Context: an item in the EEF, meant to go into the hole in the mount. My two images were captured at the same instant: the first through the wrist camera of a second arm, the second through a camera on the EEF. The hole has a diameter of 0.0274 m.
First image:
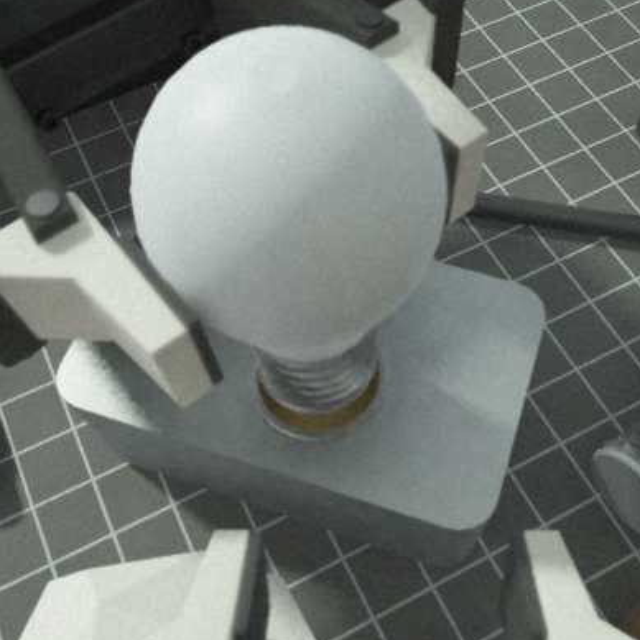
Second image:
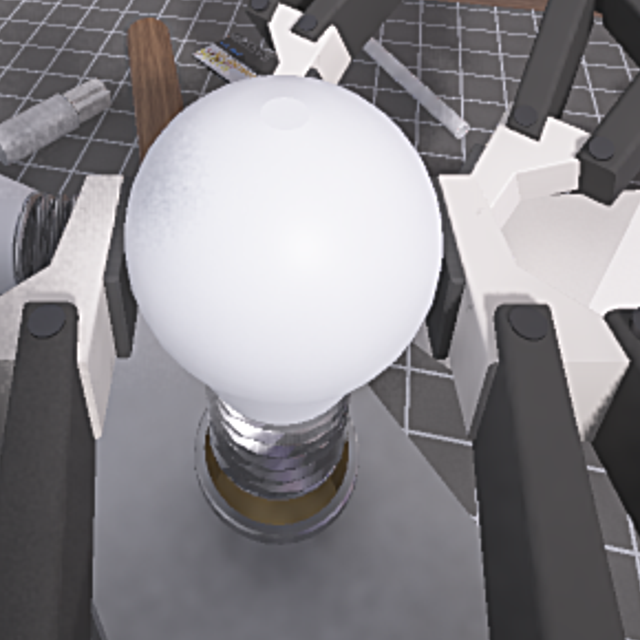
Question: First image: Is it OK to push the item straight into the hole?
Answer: Yes. It's lined up and straight, so guide it straight in.
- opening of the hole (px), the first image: (318, 373)
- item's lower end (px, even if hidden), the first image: (316, 362)
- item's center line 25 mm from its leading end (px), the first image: (307, 301)
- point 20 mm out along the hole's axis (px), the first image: (311, 330)
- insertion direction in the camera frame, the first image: [0.02, 0.44, 0.90]
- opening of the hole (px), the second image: (276, 444)
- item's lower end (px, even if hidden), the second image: (276, 429)
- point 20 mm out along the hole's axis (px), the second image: (278, 385)
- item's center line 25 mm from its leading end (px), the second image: (278, 350)
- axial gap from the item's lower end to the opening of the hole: 5.7 mm
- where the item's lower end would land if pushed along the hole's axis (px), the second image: (276, 444)
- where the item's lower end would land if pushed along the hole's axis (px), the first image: (318, 373)
